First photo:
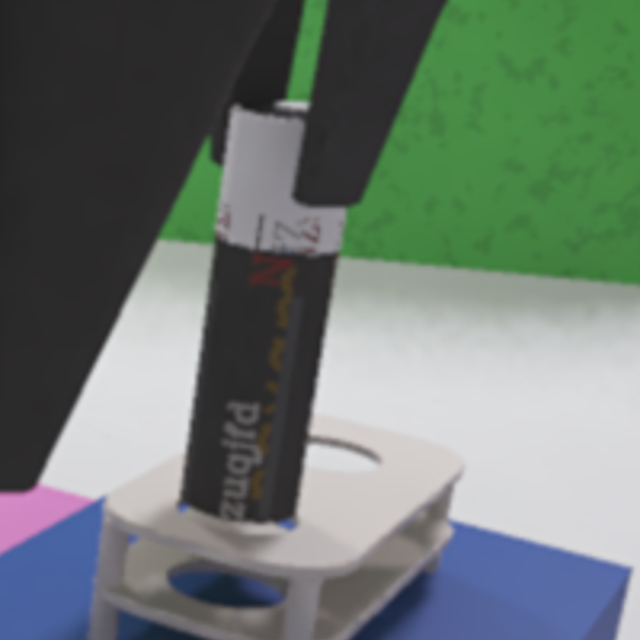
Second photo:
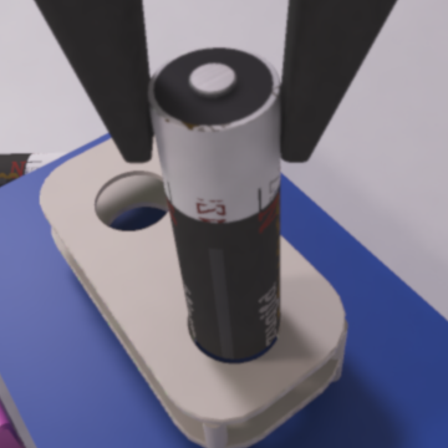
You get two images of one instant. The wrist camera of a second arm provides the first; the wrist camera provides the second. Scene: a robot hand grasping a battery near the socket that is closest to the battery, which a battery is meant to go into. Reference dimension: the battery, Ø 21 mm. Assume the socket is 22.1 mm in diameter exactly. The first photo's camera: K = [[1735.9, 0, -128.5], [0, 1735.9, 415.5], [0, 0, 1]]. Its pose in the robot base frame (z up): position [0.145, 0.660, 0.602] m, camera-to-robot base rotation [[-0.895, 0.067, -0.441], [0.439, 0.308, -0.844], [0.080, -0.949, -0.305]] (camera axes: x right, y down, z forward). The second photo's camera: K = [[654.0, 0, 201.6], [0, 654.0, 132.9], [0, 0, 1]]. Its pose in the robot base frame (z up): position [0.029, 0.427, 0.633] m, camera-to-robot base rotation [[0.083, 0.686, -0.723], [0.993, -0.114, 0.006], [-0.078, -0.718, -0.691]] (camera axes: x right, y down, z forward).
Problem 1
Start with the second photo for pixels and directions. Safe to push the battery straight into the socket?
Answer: Yes. It's lined up and straight, so slide it straight in.
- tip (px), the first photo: (237,504)
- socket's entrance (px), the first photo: (237,511)
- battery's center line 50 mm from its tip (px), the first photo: (278,230)
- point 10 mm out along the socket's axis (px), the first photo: (245,459)
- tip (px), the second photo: (235,316)
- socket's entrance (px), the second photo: (234,319)
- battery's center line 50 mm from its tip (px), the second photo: (221,170)
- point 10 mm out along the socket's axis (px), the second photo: (232,295)
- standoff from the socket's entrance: 0.0016 m
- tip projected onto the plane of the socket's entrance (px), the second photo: (235,320)
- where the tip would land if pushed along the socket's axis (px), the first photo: (236,512)
